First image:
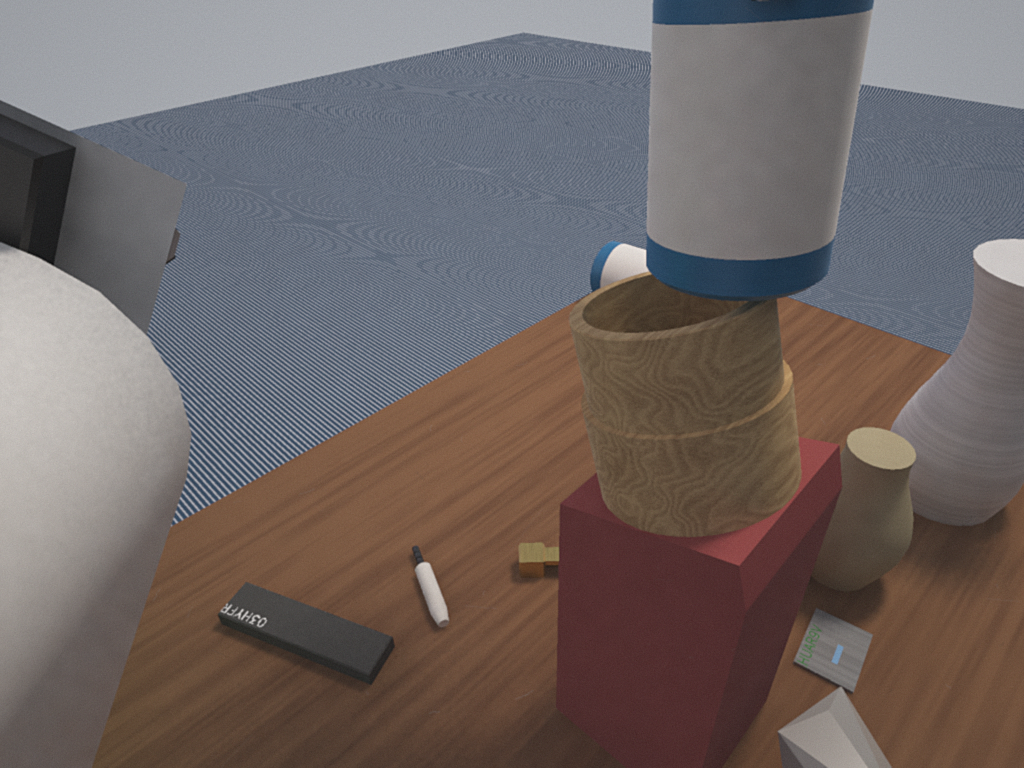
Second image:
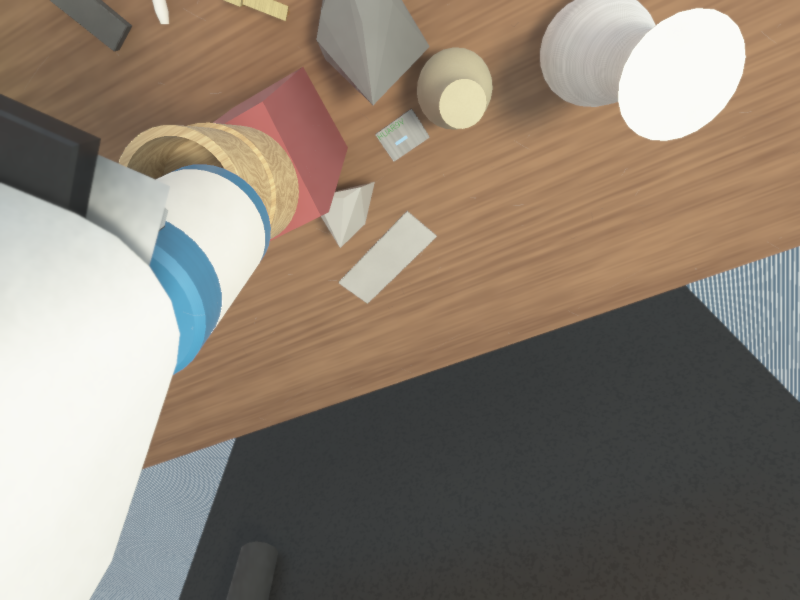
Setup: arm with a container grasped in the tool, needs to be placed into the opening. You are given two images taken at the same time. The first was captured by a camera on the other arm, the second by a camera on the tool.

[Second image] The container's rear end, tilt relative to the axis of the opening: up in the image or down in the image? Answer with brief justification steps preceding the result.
Leading end at (213, 222)
30 mm back along its center line: (181, 251)
If it were straight, that would be at (166, 236)
The difference has a component of 17.3 px down in the image
At about 3.19 px/mm, that's 17.3 / 3.19 = 5.4 mm
Its rear end leans asin(5.4 / 30) = 10° that way, so its leading end points up in the image
Answer: Down

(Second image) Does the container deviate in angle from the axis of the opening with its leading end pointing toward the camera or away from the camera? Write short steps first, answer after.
Leading end at (213, 222)
30 mm back along its center line: (181, 251)
If it were straight, that would be at (166, 236)
The difference has a component of 7.5 px toward the camera
At about 2.78 px/mm, that's 7.5 / 2.78 = 2.7 mm
Its rear end leans asin(2.7 / 30) = 5° that way, so its leading end points away from the camera
Answer: Away

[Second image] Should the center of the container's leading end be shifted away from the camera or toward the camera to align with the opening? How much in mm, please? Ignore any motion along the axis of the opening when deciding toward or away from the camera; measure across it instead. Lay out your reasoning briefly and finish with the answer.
The second image: leading end at (213, 222), opening at (179, 198)
The first image: leading end at (733, 269), opening at (667, 297)
Let g be the gap along the axis, d the offset away from the second image's camera, and s the offset downward in the second image
s ≈ 11.7 mm
In the second image it looks -9.2 mm out along the axis: 0.53 g + 0.84 d - 0.04 s = -9.2
In the first image it looks 3.9 mm out along the axis: 0.94 g - 0.22 d - 0.25 s = 3.9
Solving: g = 4.2 mm, d = -13.0 mm
Answer: Away, 13.0 mm
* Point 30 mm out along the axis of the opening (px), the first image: (648, 184)
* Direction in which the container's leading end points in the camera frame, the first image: [0.07, 0.86, 0.50]
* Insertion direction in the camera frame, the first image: [0.24, 0.88, 0.40]
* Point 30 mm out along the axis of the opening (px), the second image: (127, 207)
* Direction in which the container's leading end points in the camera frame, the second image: [0.00, -0.45, 0.89]
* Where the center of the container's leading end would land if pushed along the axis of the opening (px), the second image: (218, 221)
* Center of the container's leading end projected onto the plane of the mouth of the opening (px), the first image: (735, 284)

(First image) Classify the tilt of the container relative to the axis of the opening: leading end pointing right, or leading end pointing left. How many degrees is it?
Left, 11°

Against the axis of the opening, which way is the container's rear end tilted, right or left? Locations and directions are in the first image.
Right
